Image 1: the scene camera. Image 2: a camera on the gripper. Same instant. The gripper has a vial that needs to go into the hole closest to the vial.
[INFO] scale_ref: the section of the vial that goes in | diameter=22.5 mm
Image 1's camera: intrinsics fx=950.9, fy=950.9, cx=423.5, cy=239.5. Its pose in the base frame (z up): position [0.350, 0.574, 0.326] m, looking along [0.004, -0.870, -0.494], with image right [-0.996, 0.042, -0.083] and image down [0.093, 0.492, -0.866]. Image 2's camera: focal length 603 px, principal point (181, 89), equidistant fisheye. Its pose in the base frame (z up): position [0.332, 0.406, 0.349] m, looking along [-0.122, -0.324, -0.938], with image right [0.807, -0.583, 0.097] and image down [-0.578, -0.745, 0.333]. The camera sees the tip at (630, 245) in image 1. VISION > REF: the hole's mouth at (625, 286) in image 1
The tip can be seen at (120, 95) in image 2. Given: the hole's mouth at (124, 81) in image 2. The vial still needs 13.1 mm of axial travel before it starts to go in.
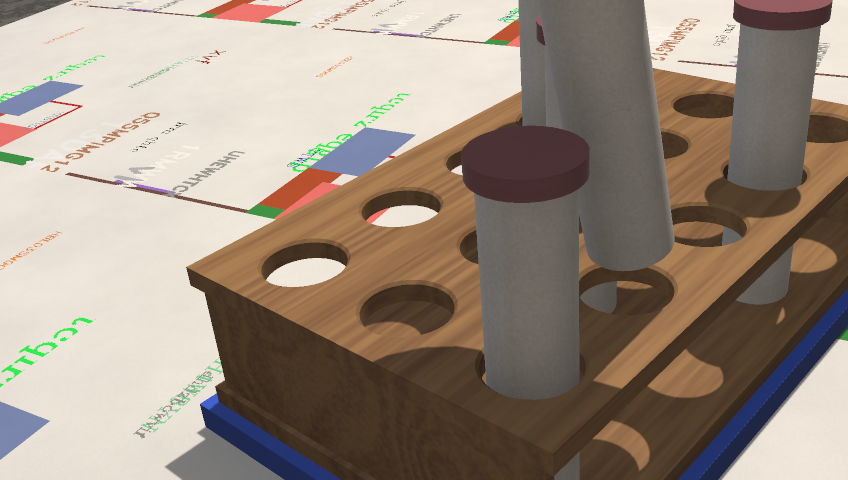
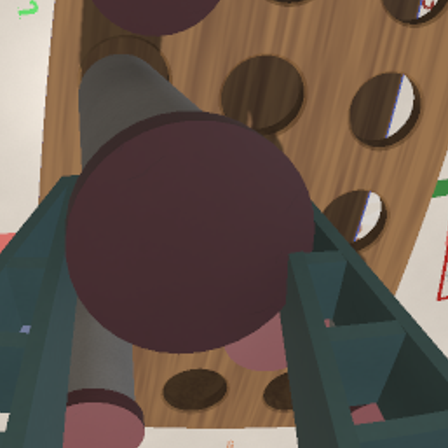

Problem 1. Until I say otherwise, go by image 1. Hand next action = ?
Tilt the vial's rear end 8.4 degrees right and 8.4 degrees to the far side, pivoting on its tip. Then slide it straight in.
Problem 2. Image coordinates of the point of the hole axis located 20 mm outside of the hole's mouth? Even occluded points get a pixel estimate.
(626, 220)
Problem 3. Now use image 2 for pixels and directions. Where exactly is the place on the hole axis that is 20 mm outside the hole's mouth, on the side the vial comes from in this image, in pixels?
(125, 106)
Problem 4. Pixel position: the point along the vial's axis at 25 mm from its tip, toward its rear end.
(128, 113)
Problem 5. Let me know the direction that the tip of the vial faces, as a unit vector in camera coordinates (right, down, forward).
[-0.17, -0.15, 0.97]
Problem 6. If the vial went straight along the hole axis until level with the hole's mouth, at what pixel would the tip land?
(120, 80)
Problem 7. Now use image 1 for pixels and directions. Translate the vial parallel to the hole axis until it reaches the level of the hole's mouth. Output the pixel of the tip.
(629, 288)
